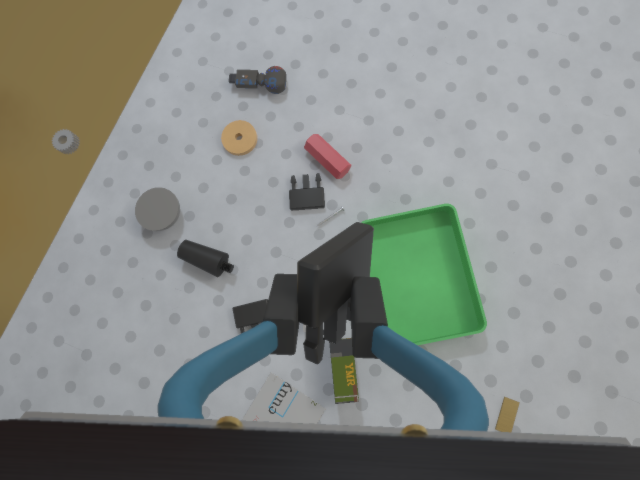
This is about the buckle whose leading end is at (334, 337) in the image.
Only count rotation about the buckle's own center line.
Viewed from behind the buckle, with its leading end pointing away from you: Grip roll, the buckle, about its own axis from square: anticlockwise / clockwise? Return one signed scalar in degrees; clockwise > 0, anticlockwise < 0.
30
